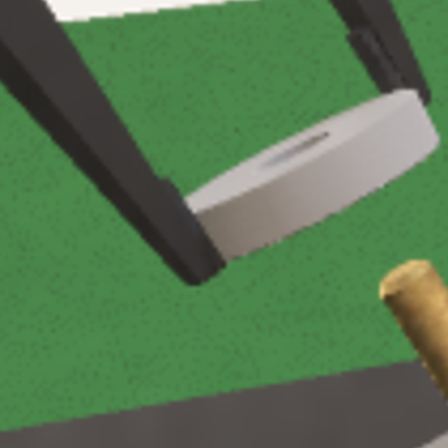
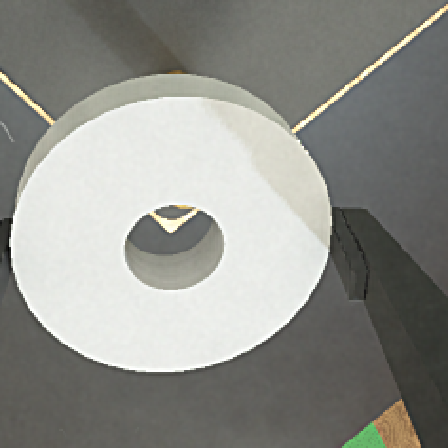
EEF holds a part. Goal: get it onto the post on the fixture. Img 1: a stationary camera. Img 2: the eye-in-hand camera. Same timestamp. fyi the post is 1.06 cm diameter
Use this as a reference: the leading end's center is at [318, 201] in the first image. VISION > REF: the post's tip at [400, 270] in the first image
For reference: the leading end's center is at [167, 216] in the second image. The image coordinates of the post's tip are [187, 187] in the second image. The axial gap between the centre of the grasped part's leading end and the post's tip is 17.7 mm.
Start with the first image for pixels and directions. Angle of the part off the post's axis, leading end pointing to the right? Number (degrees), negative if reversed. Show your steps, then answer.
Leading end at [318, 201]
10 mm back along its center line: [291, 150]
If it were straight, that would be at [287, 153]
The difference has a component of 4.4 px to the right
At about 5.83 px/mm, that's 4.4 / 5.83 = 0.8 mm
Its tail end leans asin(0.8 / 10) = 5° that way, so its leading end points to the left
Answer: -5
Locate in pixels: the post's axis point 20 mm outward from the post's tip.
[340, 174]
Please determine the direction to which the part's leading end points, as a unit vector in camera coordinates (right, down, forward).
[0.43, 0.87, 0.25]
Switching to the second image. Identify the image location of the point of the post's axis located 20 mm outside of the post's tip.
[193, 245]
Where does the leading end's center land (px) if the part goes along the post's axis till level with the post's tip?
[164, 167]
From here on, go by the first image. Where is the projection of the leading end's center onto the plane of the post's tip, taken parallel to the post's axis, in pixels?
[372, 286]
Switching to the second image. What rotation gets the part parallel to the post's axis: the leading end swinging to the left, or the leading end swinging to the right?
right
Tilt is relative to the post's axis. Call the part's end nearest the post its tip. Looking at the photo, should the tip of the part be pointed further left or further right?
It should be pointed further right.
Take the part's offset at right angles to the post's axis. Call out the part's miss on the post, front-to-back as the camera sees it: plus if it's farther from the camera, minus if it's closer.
-4.4 mm
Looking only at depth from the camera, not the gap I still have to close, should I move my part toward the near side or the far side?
Toward the far side.
